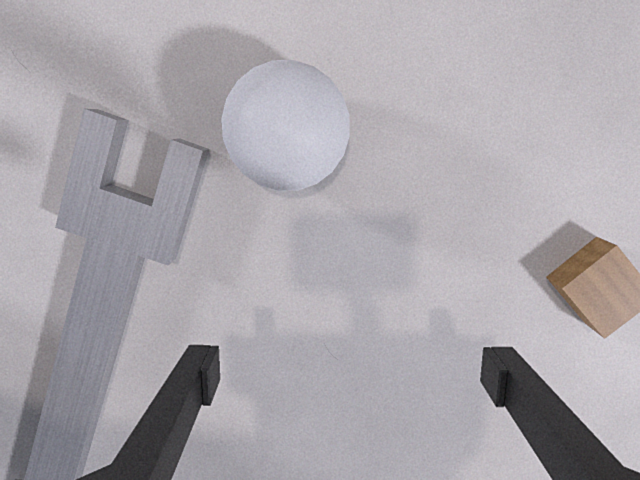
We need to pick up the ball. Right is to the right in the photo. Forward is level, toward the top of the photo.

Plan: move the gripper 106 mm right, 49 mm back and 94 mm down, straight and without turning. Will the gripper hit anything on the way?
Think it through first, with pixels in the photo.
Path of the gripper's tip: (350, 363) to (553, 364)
Height above the table: 106 mm to 12 mm
Nothing is in the way.
Answer: No
